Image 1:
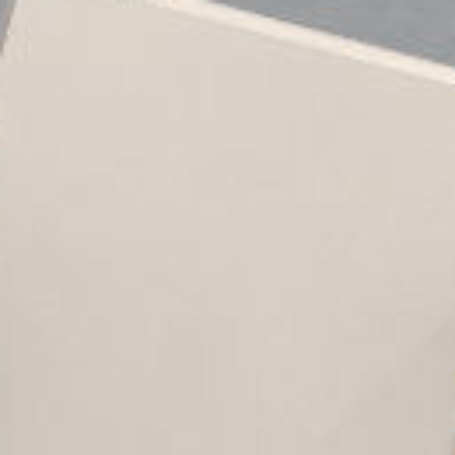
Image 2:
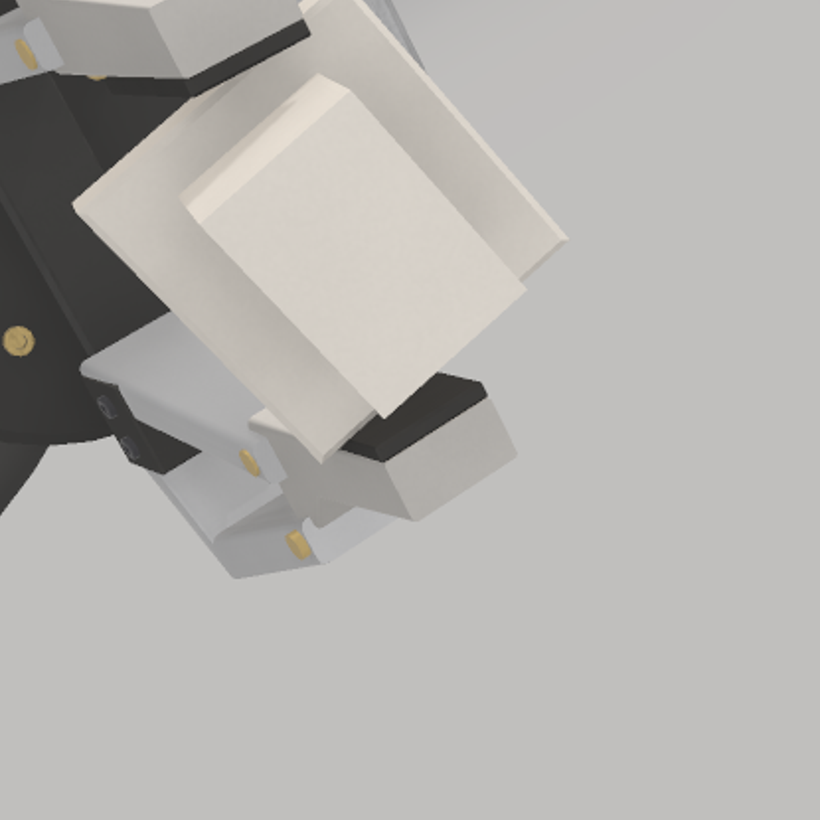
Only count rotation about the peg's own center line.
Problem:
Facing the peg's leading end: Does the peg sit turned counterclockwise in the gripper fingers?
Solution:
Yes
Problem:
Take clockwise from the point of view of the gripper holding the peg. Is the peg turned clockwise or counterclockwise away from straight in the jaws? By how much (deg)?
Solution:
Clockwise, 16 deg
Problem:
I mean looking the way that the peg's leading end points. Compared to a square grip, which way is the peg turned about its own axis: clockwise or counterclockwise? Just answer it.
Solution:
Clockwise
